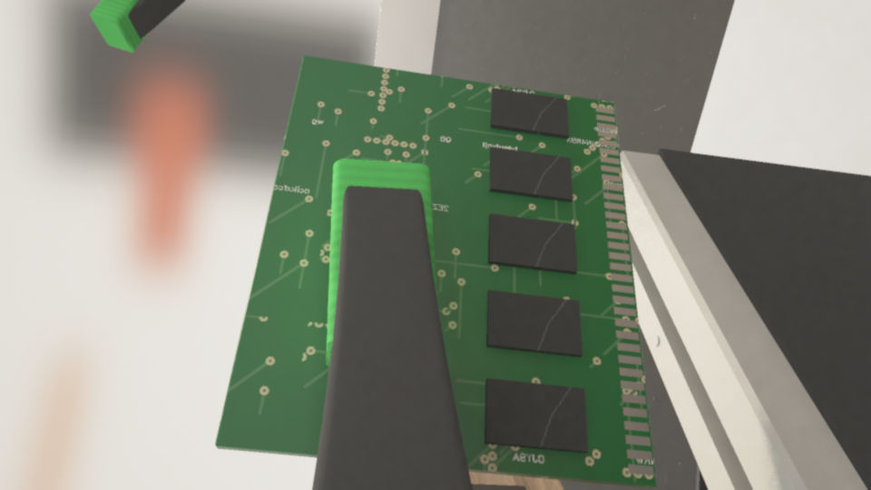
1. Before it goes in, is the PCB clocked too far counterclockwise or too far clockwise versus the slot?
clockwise
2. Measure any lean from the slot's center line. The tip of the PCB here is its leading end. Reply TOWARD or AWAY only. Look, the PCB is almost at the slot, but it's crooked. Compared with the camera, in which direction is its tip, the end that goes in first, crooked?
TOWARD
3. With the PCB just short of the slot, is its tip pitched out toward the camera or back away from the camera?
Out toward the camera
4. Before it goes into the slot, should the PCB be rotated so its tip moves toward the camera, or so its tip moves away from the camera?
It should be rotated so its tip moves away from the camera.
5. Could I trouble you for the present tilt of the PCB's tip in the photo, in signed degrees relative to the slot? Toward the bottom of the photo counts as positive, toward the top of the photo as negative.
+2°
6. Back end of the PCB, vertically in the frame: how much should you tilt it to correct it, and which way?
2°, down
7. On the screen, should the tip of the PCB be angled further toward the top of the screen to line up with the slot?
Yes
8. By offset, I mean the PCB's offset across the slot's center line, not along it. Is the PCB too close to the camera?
Yes.
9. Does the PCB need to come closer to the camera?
No.
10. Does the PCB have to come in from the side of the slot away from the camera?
No
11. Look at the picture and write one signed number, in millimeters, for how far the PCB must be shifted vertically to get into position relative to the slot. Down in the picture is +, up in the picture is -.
+9.8 mm
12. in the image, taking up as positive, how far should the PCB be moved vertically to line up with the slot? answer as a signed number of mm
-9.8 mm
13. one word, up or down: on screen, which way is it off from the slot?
up
